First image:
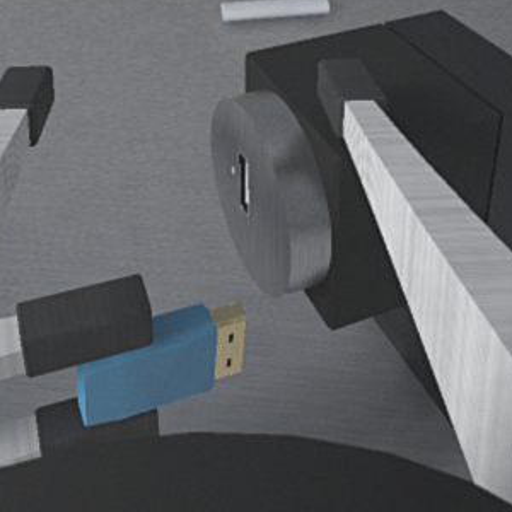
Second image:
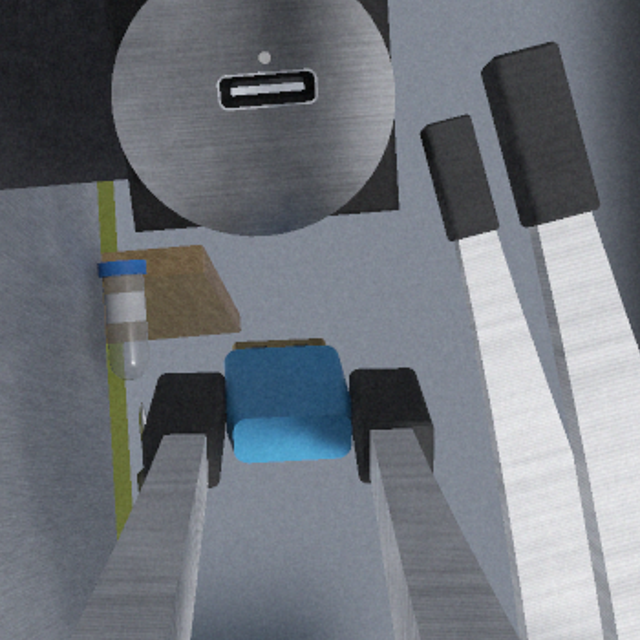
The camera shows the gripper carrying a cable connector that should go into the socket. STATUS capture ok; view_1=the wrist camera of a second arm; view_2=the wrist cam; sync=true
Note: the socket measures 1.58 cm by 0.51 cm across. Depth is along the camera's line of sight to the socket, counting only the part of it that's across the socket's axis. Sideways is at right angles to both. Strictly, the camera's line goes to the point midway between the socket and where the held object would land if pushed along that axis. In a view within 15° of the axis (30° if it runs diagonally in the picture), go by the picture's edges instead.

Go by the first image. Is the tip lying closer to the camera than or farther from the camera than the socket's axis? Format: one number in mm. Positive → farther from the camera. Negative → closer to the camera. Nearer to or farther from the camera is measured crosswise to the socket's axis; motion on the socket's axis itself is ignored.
-26.8
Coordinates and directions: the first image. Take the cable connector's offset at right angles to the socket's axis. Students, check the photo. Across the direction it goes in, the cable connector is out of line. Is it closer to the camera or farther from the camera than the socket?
Closer
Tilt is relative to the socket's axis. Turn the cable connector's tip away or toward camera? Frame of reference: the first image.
toward
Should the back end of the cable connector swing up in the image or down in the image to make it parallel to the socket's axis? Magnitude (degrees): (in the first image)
2.1° down
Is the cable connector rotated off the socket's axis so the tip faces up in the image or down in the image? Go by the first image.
Down
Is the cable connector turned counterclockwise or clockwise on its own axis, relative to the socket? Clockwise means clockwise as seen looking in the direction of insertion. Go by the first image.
Clockwise
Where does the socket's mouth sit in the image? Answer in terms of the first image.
x=243, y=183
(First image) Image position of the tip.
x=240, y=336
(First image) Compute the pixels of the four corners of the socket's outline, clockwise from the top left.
x=239, y=150, x=247, y=162, x=248, y=216, x=239, y=203
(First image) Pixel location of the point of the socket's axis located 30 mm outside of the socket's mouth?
x=121, y=217
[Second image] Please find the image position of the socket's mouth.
x=267, y=89
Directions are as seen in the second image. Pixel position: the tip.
x=279, y=352
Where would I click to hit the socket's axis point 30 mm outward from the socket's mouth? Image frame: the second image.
x=267, y=127
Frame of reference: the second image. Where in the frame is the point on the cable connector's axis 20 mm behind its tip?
x=287, y=405
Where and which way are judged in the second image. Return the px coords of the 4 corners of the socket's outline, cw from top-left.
x=218, y=78, x=314, y=70, x=316, y=101, x=221, y=108
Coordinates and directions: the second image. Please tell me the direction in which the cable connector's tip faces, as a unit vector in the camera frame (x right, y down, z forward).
[-0.10, -0.33, 0.94]
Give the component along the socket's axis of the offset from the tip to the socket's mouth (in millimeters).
17.9
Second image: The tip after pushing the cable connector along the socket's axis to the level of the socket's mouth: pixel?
x=278, y=312
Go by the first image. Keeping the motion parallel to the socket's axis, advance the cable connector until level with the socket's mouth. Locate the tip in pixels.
x=323, y=308
